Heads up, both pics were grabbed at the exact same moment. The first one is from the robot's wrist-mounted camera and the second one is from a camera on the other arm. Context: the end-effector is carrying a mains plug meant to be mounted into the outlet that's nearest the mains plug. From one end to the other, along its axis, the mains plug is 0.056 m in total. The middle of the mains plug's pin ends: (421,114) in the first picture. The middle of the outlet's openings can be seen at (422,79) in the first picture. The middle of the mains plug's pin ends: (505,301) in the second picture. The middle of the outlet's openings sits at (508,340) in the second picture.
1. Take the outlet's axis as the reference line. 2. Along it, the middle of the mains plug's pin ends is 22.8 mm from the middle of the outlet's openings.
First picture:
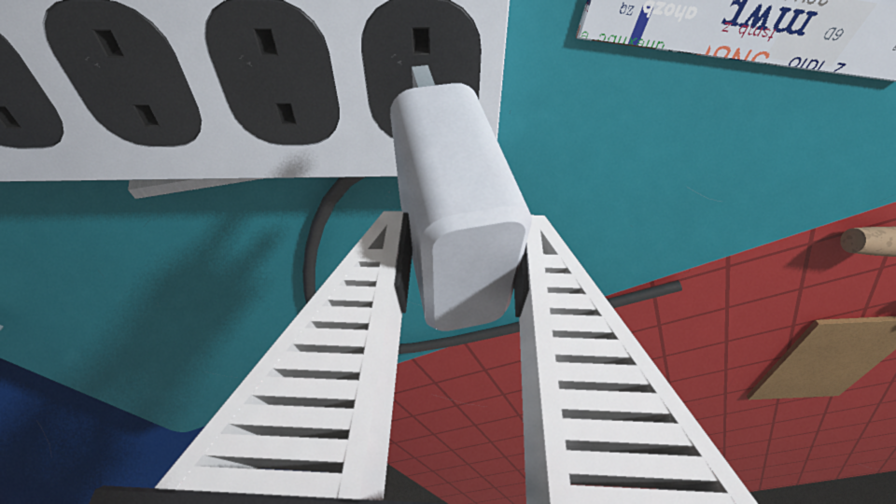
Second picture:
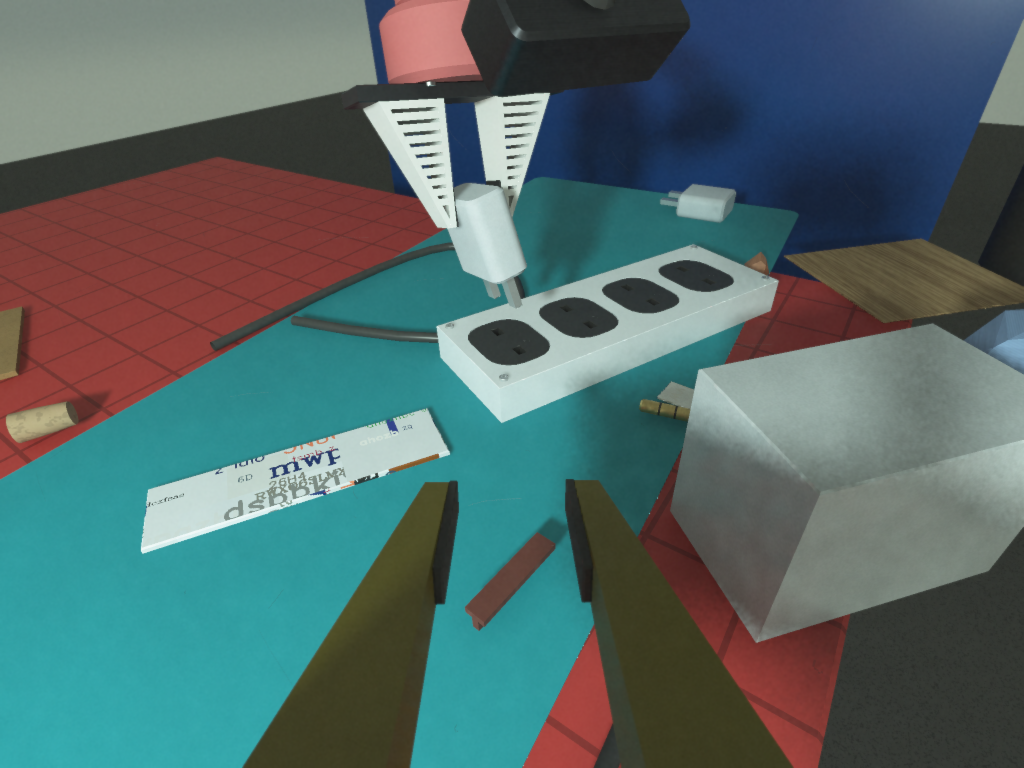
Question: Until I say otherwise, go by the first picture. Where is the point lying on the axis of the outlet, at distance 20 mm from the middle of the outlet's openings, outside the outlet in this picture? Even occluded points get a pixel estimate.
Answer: (421,106)

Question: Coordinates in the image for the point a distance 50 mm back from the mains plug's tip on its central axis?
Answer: (466,259)

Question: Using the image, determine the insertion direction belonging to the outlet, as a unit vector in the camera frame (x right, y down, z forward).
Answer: [-0.02, -0.68, 0.73]

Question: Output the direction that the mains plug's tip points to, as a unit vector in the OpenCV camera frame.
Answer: [-0.22, -0.79, 0.58]

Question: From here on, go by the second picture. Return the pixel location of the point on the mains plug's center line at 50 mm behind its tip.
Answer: (472,205)

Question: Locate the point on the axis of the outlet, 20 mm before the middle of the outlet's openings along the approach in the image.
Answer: (506,306)

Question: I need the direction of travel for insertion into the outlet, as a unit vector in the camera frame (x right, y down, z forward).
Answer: [0.03, 0.80, 0.59]

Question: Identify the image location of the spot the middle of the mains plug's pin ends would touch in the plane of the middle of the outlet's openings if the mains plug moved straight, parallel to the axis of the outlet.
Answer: (507,339)

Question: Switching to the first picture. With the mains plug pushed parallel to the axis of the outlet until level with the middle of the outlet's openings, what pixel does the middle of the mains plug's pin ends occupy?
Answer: (423,82)

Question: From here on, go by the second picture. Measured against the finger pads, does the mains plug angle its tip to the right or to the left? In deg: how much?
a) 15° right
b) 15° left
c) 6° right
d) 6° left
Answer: a

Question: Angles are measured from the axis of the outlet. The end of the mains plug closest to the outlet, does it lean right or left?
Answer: It leans right.

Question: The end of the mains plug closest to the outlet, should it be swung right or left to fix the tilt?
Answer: It should be swung left.

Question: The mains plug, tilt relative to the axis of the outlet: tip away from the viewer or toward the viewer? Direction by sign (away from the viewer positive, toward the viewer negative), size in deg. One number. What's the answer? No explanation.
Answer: -4

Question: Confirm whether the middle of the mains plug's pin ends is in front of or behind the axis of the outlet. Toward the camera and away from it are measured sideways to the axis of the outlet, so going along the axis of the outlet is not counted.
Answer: Behind

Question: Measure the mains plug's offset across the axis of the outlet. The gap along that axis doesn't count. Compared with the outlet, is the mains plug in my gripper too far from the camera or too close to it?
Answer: It's too far from the camera.

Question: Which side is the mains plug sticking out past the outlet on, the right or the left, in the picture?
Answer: left

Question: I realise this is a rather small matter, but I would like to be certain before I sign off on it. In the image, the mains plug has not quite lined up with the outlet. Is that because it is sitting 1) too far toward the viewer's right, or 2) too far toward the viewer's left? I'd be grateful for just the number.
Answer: 2
